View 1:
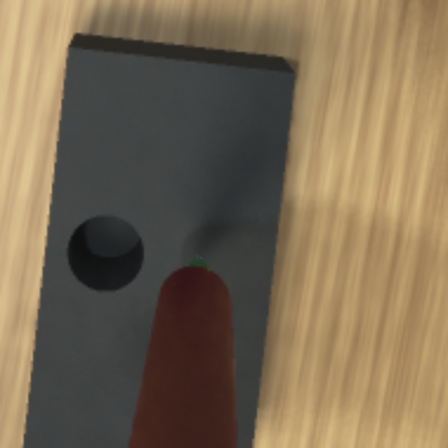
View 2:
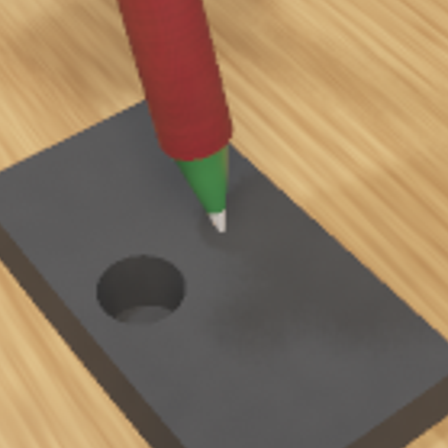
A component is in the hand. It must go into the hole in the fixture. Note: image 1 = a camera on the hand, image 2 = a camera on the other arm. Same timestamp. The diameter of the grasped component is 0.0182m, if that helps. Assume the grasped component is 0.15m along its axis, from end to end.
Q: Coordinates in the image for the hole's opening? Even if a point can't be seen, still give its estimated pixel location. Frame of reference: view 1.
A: (105, 253)
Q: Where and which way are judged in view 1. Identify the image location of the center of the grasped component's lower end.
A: (198, 258)
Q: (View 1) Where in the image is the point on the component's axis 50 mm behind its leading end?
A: (192, 334)
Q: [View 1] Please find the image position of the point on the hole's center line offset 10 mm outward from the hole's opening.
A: (103, 270)
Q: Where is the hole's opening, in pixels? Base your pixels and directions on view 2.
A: (140, 289)
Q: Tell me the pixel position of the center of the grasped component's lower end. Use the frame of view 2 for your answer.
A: (221, 229)
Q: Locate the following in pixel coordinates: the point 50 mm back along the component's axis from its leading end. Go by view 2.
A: (181, 80)
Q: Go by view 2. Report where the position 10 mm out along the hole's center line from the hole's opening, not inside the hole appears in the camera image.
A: (138, 263)
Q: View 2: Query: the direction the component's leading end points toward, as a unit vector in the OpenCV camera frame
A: [0.23, 0.78, 0.59]
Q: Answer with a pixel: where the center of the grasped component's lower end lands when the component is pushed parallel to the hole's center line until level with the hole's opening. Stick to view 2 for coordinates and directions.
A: (221, 234)
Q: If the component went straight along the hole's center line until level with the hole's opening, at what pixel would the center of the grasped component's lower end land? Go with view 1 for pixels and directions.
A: (197, 255)
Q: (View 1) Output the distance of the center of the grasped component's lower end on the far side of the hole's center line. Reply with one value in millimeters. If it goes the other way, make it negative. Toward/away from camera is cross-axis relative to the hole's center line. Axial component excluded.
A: 0.9
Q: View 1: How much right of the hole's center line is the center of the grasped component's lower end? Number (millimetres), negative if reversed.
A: 26.8
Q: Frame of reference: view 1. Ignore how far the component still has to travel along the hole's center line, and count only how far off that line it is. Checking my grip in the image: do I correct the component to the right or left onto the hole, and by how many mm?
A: Left, 26.8 mm
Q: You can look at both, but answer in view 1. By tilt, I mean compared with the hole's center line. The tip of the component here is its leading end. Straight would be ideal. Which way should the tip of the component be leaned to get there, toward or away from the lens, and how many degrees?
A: Toward the lens, 8.0°
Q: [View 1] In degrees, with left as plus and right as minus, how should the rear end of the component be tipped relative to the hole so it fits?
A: -5.3°
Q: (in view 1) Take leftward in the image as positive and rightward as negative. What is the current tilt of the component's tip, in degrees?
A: -5.3°
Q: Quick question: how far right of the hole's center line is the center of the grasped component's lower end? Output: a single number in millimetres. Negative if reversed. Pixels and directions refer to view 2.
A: 21.2
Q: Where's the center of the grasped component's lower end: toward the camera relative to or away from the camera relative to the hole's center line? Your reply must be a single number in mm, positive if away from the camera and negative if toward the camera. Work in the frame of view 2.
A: 16.4
